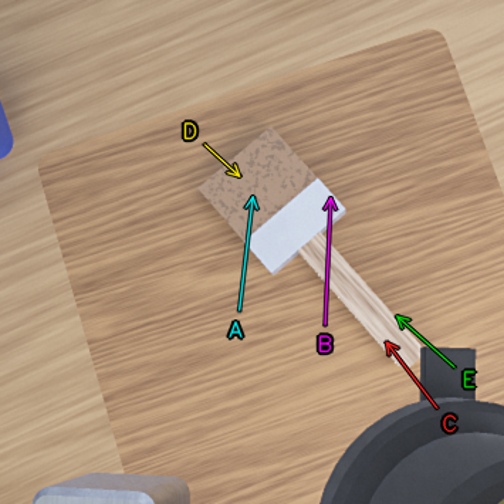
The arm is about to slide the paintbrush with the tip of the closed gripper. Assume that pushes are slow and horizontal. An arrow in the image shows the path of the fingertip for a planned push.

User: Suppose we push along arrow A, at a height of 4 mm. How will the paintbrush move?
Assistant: It slides, and turns clockwise by about 20° (seen from above).
